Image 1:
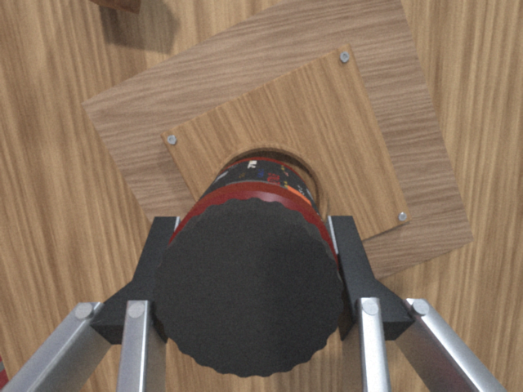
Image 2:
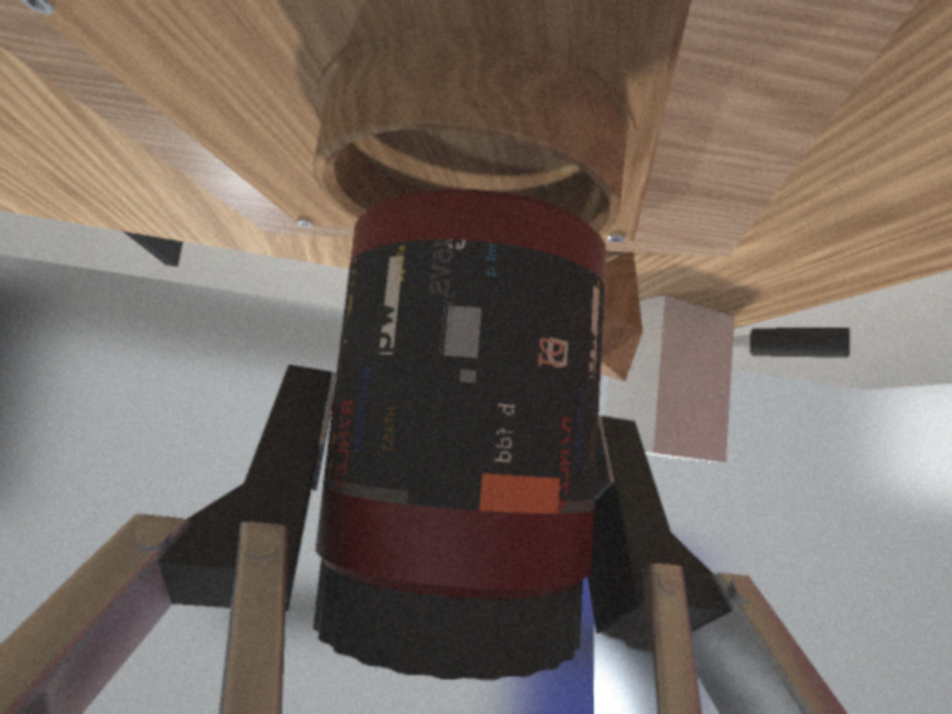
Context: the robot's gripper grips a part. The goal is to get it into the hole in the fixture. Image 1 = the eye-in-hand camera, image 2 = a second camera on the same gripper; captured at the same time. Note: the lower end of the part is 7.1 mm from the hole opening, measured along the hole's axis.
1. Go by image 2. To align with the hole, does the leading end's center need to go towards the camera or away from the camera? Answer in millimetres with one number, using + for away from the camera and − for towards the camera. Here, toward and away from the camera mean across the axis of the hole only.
-0.8
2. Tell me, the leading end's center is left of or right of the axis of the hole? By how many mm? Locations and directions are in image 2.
4.0 mm right
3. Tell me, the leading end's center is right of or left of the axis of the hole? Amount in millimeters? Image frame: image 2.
4.0 mm right
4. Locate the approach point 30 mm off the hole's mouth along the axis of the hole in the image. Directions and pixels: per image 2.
(448, 338)
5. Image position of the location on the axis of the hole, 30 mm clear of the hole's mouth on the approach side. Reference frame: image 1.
(268, 223)
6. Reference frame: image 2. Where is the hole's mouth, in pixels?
(466, 206)
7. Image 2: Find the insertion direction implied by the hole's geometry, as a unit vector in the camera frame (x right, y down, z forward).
[0.12, -0.98, 0.14]
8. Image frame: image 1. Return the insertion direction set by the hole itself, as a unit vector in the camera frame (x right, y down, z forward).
[0.00, -0.25, 0.97]
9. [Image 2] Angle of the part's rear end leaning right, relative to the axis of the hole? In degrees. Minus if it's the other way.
2.3
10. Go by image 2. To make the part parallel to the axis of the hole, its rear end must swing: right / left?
left
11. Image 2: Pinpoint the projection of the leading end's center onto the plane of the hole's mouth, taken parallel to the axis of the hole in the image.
(484, 210)
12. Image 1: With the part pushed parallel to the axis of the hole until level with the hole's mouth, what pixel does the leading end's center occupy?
(259, 205)
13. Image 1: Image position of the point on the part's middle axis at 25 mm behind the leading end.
(256, 226)
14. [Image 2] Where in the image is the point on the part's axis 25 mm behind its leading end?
(470, 351)
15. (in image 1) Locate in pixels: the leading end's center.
(259, 208)
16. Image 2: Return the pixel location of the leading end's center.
(480, 240)
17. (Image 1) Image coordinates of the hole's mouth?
(266, 205)
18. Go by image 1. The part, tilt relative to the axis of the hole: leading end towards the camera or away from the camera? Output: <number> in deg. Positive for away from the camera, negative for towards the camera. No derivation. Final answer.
-1.1
